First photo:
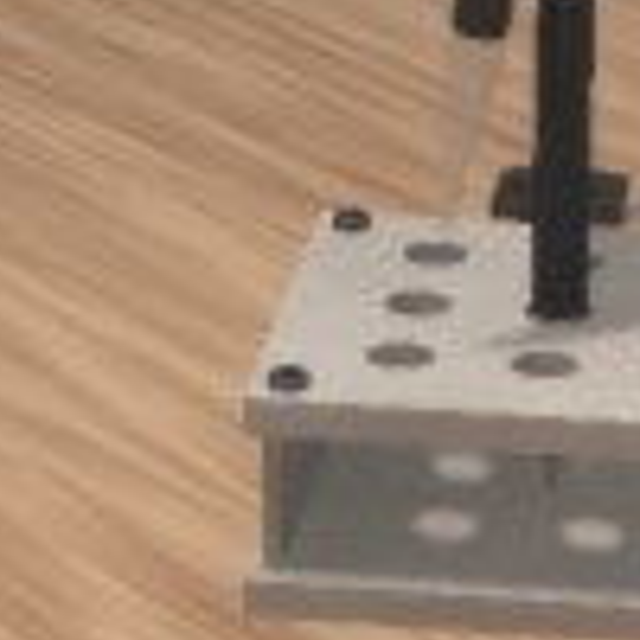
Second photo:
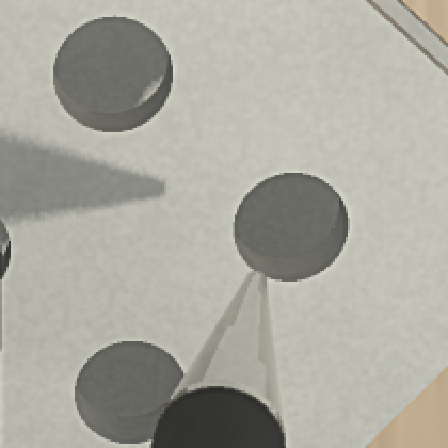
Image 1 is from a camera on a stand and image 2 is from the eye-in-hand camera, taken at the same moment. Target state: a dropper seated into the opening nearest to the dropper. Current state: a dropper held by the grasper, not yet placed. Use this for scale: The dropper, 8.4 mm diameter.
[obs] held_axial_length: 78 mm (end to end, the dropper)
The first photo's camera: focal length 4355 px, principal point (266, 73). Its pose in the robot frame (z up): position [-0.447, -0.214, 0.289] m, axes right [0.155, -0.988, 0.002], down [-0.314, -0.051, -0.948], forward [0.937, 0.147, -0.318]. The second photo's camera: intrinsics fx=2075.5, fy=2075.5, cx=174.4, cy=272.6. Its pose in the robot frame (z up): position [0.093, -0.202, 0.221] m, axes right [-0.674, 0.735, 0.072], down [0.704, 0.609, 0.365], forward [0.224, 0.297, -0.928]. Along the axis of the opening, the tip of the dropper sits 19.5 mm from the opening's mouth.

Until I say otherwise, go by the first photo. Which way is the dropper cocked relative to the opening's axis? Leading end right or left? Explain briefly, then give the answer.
Leading end at (444, 226)
30 mm back along its center line: (480, 19)
If it were straight, that would be at (447, 23)
The difference has a component of 33.3 px right
At about 7.21 px/mm, that's 33.3 / 7.21 = 4.6 mm
Its tail end leans asin(4.6 / 30) = 9° that way, so its leading end points left
Answer: left
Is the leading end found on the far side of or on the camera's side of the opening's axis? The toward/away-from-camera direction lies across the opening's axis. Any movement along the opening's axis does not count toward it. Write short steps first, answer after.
The first photo: leading end at (444, 226), opening at (400, 355)
The second photo: leading end at (256, 280), opening at (291, 227)
Let g be the gap along the axis, d the offset away from the first photo's camera, and s the offset to the right in the first photo
s ≈ 6.0 mm
In the first photo it looks 18.3 mm out along the axis: 0.93 g + 0.38 d = 18.3
In the second photo it looks -3.9 mm across the axis (right is positive): -0.82 d - 0.57 s = -3.9
Solving: g = 19.4 mm, d = 0.6 mm
Answer: far side
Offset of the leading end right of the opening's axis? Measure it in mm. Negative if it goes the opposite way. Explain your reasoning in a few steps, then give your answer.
Leading end at (444, 226), opening at (400, 355)
Gap along the axis ≈ 19.5 mm
Pushed straight in, it lands at (442, 354)
Its miss has a component of 41.9 px right
Scale that way ≈ 7.04 px/mm
Offset = 41.9 / 7.04 = 6.0 mm
Answer: 6.0
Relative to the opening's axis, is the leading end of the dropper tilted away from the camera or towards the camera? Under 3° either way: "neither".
towards
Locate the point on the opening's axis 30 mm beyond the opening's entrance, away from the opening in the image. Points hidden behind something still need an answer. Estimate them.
(402, 156)
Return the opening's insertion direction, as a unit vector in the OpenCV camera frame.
[0.00, 0.95, 0.32]
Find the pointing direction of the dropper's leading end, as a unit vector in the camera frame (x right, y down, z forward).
[-0.16, 0.96, 0.21]
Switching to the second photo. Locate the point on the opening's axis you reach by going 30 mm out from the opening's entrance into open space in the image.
(342, 370)
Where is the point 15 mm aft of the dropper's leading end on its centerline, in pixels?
(238, 359)
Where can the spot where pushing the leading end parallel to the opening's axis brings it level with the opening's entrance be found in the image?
(231, 196)
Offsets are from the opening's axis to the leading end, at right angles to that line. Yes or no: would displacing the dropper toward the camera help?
No
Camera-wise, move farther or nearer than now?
Farther
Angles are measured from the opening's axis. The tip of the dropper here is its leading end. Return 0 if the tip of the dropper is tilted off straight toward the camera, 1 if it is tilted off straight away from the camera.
1
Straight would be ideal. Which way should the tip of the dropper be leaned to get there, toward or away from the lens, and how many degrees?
Toward the lens, 3°
